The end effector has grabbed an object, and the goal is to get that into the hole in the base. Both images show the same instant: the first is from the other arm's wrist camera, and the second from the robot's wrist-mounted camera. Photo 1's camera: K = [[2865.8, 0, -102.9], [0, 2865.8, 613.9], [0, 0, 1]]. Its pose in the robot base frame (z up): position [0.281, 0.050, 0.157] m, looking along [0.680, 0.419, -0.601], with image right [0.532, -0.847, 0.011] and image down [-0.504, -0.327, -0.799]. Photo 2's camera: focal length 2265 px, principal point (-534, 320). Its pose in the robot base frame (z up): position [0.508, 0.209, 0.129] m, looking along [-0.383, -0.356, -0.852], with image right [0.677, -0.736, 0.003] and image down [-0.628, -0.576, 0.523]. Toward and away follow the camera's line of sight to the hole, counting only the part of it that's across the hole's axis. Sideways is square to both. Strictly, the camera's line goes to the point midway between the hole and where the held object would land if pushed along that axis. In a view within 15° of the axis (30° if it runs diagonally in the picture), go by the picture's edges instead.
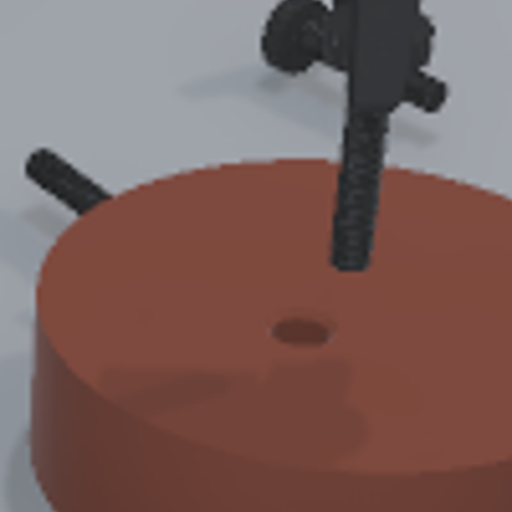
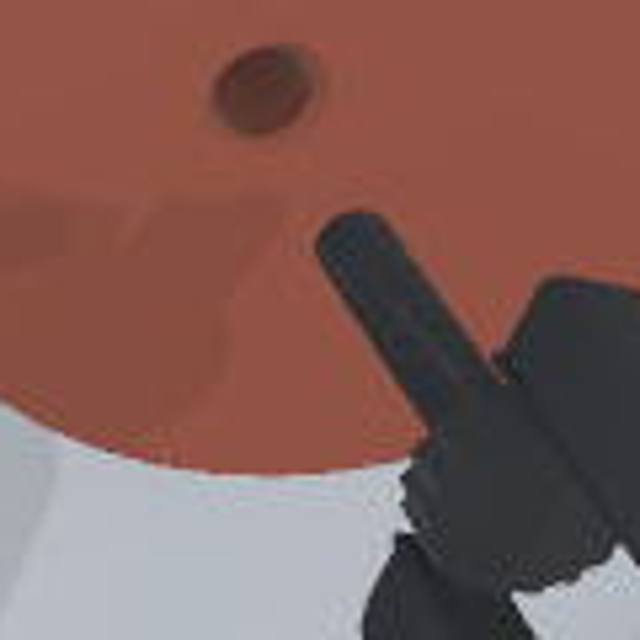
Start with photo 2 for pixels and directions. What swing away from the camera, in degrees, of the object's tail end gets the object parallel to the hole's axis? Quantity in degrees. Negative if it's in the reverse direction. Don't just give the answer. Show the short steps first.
If it were straight, the object would be seen about 36° from end-on
It's seen about 36° from end-on
Its tail end leans 36 - 36 = 0°
So: 0
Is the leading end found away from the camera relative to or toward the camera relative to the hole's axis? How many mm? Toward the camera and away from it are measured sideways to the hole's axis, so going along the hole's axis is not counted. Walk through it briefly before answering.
Photo 2: leading end at (351, 240), hole at (265, 99)
Photo 1: leading end at (349, 262), hole at (301, 327)
Let g be the gap along the axis, d the offset away from photo 2's camera, and s the offset to the right in photo 2
s ≈ -0.5 mm
In photo 2 it looks 8.6 mm out along the axis: 0.53 g + 0.85 d = 8.6
In photo 1 it looks 6.2 mm out along the axis: 0.86 g - 0.26 d + 0.44 s = 6.2
Solving: g = 8.9 mm, d = 4.6 mm
So: 4.6 mm away
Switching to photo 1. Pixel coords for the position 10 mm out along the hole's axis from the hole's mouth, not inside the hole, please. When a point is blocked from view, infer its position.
(312, 233)
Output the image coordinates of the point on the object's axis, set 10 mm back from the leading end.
(361, 164)
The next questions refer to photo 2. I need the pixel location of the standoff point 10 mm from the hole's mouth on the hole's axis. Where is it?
(325, 185)
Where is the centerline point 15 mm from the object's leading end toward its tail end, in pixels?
(460, 399)
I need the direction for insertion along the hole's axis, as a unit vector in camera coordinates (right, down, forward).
[0.00, -0.52, 0.85]
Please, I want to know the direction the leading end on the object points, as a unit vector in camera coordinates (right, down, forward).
[0.00, -0.52, 0.85]
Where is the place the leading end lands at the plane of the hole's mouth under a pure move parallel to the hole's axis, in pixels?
(297, 161)
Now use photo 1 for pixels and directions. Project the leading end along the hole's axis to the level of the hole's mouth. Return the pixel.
(339, 345)
